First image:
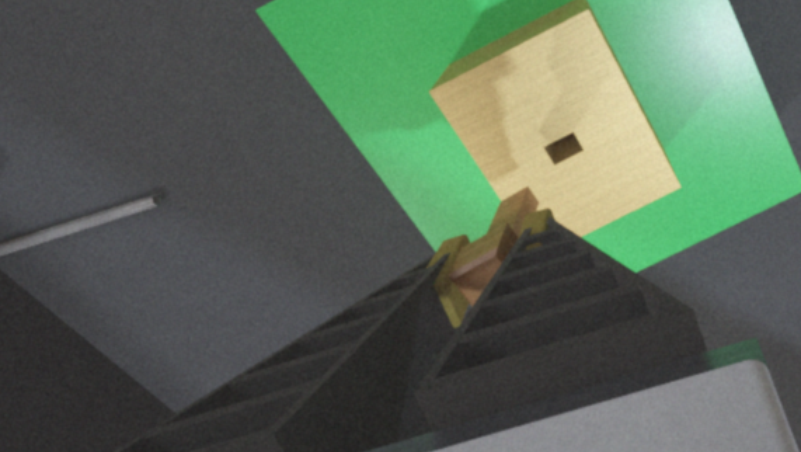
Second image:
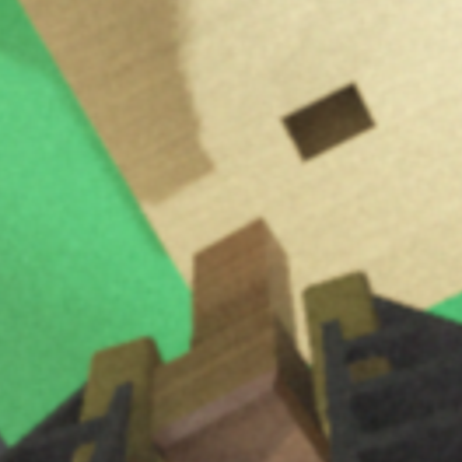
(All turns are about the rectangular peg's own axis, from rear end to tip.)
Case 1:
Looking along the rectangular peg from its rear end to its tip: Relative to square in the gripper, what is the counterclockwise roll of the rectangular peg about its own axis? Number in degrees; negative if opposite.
+12.7
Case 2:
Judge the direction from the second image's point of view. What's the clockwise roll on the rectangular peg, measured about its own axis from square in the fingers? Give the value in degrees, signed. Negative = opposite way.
-12.7
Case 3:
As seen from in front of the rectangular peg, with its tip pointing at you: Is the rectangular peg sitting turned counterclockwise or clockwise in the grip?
clockwise
